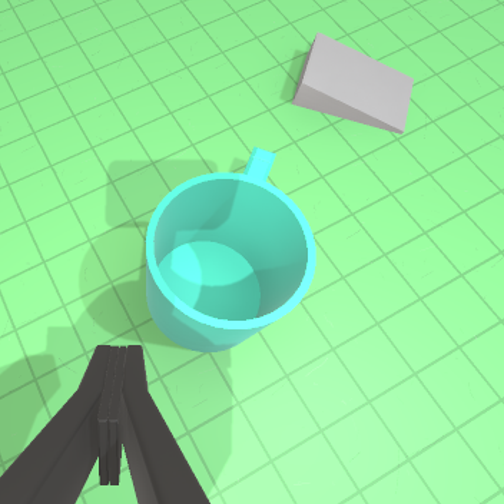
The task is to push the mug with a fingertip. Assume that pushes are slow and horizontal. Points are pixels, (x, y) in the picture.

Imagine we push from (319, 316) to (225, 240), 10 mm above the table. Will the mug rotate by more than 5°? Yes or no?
Yes
